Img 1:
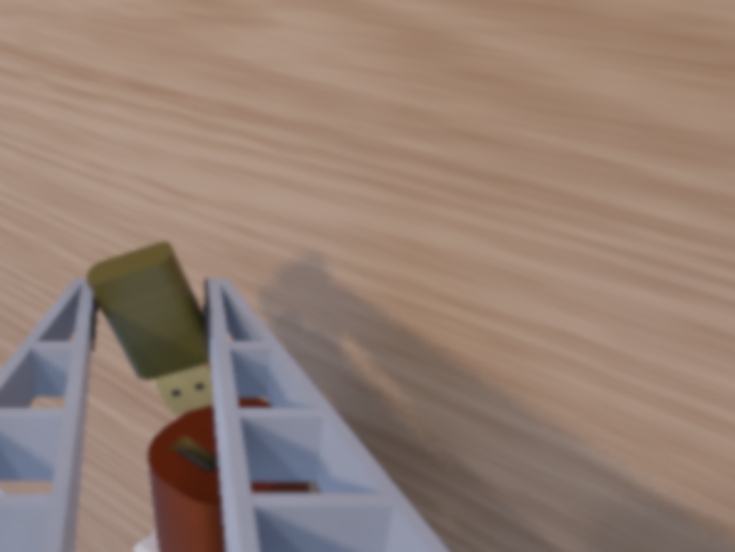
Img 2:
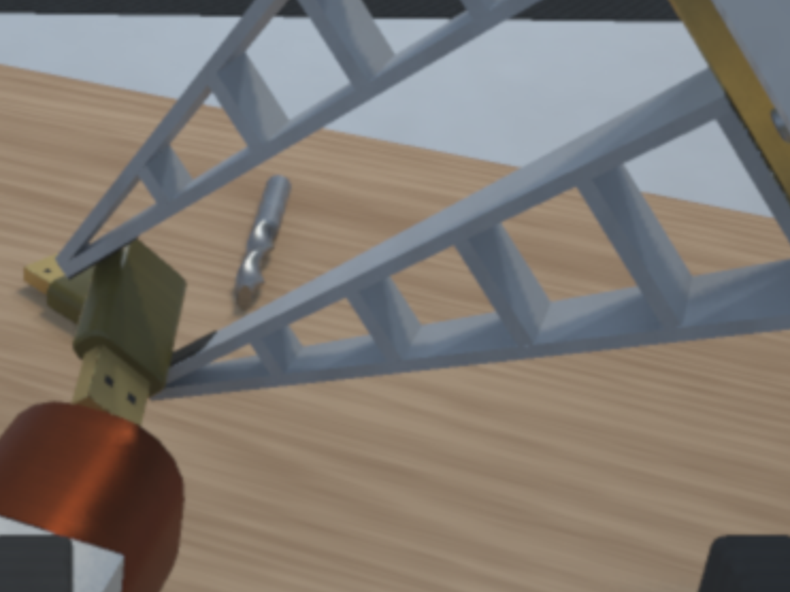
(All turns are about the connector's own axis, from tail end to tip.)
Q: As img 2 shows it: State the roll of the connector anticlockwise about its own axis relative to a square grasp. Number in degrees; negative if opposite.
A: +3.3
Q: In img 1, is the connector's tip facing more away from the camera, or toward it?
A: Away
